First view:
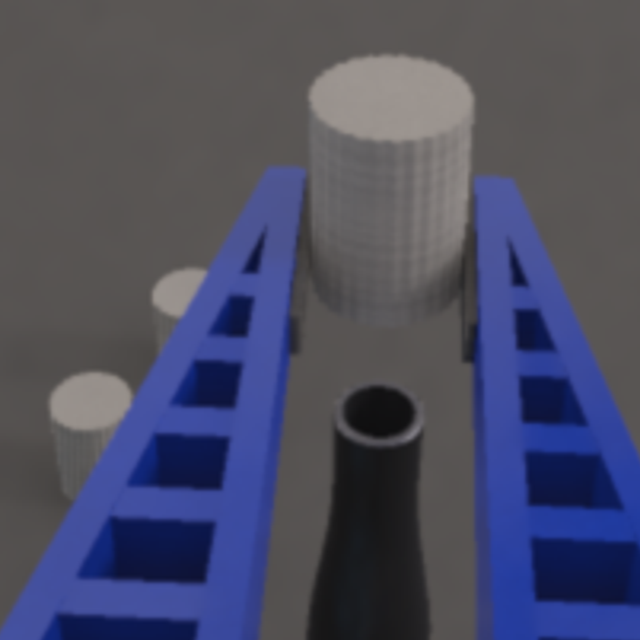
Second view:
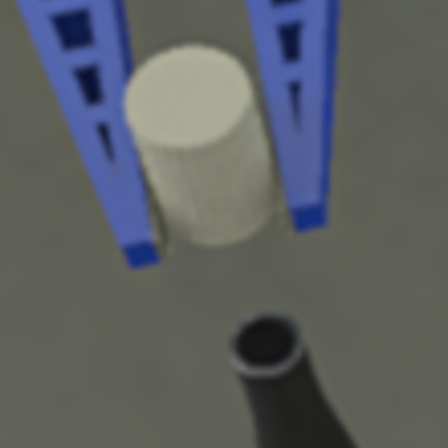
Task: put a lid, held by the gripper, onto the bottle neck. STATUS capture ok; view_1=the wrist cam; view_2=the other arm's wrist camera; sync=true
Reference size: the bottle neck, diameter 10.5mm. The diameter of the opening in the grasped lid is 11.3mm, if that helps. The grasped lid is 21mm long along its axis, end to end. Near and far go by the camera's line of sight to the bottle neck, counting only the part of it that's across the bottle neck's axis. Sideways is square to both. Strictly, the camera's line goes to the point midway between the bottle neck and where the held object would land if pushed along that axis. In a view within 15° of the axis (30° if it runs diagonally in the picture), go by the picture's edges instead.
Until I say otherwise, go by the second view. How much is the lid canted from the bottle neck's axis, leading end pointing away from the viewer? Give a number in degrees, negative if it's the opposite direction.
2.0
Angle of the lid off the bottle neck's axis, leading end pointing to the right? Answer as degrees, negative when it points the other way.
-0.9
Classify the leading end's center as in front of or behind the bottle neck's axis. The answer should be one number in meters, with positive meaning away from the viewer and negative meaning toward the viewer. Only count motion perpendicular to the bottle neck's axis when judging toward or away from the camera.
0.0064
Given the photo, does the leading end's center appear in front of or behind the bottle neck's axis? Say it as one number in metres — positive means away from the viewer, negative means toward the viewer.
0.0064
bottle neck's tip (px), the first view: [379, 411]
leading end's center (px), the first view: [386, 278]
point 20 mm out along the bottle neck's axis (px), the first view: [385, 280]
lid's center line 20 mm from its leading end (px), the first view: [390, 109]
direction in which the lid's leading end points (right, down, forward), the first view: [-0.02, 0.80, 0.60]
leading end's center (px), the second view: [219, 196]
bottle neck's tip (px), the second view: [265, 341]
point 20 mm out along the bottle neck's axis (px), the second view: [236, 260]
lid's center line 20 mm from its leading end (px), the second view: [189, 103]
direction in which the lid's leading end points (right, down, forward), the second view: [0.02, 0.49, 0.87]
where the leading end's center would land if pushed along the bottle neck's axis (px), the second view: [257, 304]
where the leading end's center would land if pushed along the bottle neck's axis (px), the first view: [378, 453]
